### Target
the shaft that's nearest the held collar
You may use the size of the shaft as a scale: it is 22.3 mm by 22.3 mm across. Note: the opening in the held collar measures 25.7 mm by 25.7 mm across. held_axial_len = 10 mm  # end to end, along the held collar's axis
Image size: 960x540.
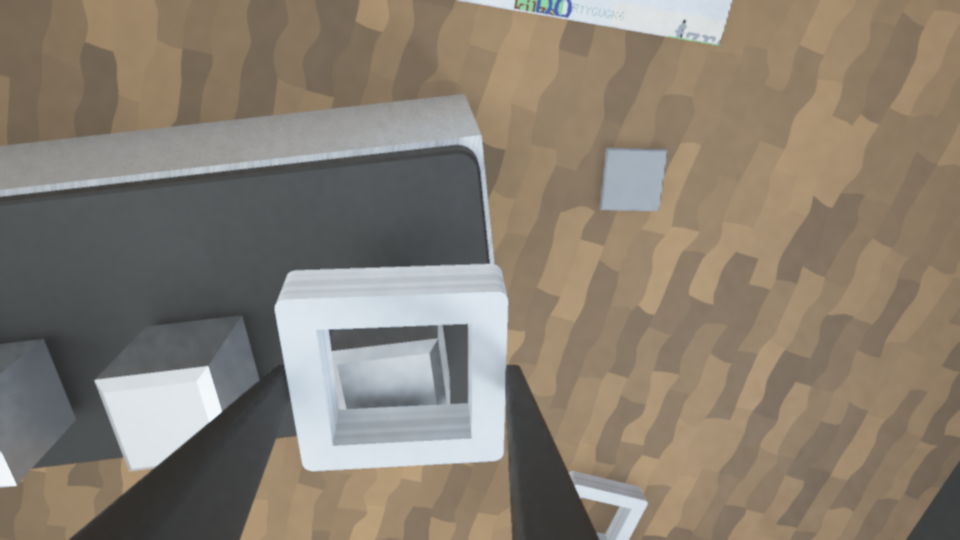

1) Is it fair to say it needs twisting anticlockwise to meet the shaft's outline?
Yes

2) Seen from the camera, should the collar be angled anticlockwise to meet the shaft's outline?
Yes
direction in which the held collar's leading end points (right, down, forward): [-0.08, -0.48, 0.88]
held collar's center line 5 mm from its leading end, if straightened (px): (399, 367)

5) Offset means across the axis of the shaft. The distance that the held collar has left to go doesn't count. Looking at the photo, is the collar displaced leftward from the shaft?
No

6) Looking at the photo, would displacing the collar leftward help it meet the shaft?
Yes
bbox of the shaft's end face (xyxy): [336, 353, 440, 441]
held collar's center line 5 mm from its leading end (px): (399, 370)

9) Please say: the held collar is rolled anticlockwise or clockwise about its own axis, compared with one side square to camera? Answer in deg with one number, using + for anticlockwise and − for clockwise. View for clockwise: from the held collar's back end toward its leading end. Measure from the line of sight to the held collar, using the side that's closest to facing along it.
6
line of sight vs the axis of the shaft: 33°
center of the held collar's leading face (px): (400, 353)

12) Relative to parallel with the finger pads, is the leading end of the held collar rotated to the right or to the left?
left
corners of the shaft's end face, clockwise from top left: (336, 364), (429, 353), (440, 430), (353, 441)

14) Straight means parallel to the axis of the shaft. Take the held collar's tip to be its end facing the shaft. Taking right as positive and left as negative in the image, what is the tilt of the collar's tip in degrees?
-2°

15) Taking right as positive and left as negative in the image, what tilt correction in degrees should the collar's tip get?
2°
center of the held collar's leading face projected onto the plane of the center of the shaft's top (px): (401, 343)
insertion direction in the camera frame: [-0.06, -0.36, 0.93]

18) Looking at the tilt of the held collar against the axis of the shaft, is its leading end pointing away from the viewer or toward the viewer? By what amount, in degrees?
7° toward

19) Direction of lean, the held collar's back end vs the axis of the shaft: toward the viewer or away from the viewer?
away
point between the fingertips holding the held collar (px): (399, 375)

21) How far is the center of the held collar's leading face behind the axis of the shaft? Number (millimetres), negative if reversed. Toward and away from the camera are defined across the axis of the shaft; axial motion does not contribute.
-13

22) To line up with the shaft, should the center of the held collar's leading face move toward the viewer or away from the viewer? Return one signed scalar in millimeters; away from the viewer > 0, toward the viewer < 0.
13
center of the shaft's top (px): (390, 398)
